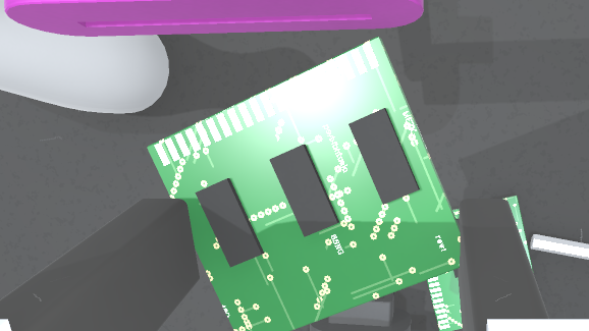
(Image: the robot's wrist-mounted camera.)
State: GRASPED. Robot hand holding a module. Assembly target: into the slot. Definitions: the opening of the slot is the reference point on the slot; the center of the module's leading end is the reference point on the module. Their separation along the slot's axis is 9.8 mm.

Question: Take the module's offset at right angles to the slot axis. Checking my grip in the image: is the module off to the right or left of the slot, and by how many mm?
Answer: Right, 4.4 mm
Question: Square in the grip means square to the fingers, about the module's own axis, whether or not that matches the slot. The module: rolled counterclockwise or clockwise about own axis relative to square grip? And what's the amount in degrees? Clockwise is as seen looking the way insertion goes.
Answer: Counterclockwise, 9.1°
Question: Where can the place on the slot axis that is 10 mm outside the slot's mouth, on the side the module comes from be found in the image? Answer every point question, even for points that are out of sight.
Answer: [228, 88]
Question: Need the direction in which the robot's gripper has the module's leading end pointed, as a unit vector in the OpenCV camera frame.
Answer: [-0.39, -0.91, -0.12]
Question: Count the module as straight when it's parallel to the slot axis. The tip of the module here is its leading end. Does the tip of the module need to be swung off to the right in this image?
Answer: Yes.
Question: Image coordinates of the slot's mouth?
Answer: [226, 20]
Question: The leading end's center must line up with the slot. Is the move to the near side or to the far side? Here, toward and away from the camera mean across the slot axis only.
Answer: Near side
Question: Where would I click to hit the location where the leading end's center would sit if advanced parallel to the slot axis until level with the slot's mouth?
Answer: [256, 30]
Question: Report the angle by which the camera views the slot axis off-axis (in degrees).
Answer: 71.8°
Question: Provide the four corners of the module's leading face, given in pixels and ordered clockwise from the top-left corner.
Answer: [147, 145], [376, 36], [379, 37], [153, 145]
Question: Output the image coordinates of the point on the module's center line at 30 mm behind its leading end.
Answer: [336, 268]
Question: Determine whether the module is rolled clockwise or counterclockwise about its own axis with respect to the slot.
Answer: Counterclockwise
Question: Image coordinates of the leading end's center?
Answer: [258, 93]
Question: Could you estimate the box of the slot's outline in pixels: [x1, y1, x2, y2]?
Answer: [76, 14, 372, 27]
